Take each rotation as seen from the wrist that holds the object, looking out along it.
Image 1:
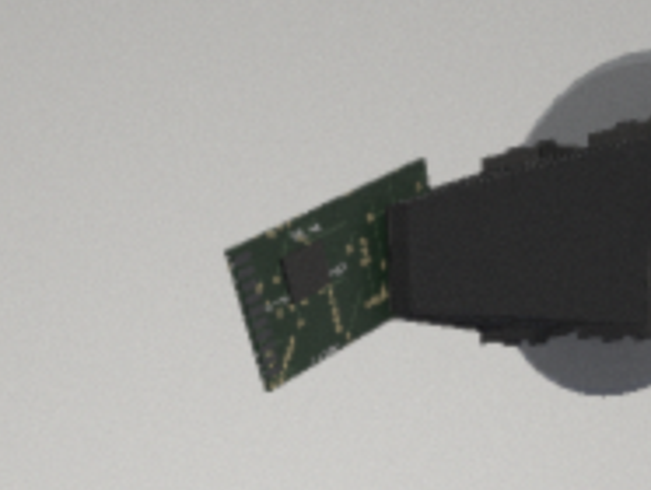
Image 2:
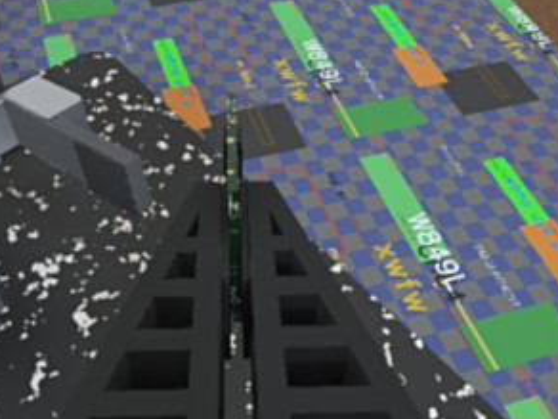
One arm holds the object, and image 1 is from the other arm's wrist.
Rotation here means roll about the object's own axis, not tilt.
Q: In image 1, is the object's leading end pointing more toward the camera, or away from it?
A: Toward
